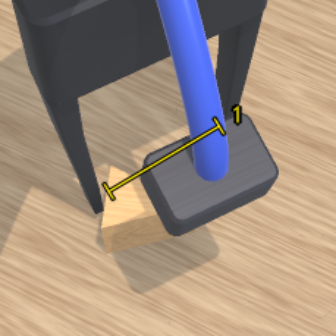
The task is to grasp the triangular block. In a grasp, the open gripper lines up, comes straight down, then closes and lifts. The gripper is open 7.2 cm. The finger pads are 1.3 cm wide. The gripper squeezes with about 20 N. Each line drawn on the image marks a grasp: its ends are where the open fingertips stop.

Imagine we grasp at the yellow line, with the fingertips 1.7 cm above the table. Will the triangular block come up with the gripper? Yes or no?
No
